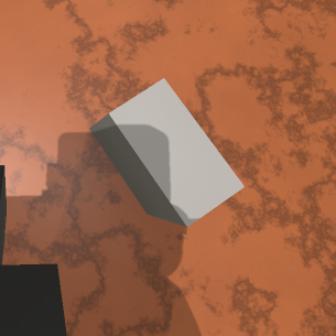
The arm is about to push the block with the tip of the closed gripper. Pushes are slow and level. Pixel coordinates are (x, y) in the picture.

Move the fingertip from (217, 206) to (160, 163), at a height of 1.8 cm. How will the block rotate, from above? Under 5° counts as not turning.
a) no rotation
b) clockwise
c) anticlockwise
a

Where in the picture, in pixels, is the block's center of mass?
(154, 153)

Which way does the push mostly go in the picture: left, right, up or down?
left
